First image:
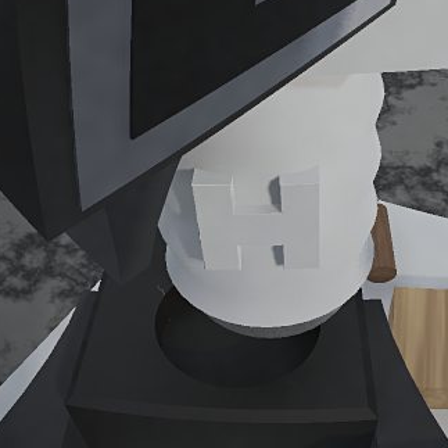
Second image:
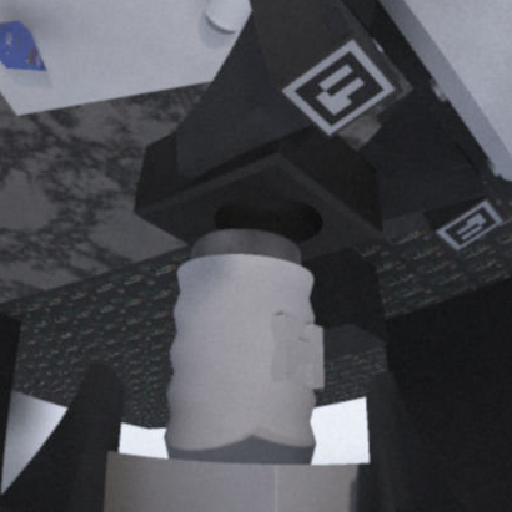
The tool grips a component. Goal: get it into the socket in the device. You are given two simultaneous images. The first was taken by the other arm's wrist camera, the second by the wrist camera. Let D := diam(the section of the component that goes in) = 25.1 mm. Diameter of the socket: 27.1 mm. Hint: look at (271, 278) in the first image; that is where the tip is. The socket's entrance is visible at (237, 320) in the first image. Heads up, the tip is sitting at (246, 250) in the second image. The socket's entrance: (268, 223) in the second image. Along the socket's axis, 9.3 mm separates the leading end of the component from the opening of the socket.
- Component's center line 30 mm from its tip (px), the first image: (261, 123)
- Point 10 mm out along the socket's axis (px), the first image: (234, 283)
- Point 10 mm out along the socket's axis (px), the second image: (267, 259)
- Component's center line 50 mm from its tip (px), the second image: (239, 467)
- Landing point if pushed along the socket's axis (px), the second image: (248, 216)
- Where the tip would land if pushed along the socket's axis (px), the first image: (272, 312)

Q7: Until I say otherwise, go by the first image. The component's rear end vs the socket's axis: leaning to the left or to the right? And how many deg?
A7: Left, 1.9°

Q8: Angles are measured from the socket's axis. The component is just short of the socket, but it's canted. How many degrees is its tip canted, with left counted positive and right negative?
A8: -1.9°

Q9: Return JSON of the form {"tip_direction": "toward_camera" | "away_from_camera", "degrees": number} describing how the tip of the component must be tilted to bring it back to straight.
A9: {"tip_direction": "away_from_camera", "degrees": 1.6}

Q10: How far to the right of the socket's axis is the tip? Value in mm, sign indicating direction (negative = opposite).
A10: 5.7

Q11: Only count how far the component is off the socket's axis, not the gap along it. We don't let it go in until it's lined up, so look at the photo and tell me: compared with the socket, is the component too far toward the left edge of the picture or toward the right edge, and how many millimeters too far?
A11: Toward the right edge, 5.7 mm

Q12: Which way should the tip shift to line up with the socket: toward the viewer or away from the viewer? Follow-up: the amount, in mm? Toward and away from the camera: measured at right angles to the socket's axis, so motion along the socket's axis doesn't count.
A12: Toward, 1.4 mm

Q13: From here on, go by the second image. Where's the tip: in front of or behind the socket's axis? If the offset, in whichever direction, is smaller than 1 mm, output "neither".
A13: In front

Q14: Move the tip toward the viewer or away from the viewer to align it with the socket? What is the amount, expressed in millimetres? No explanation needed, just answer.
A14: Away, 3.2 mm
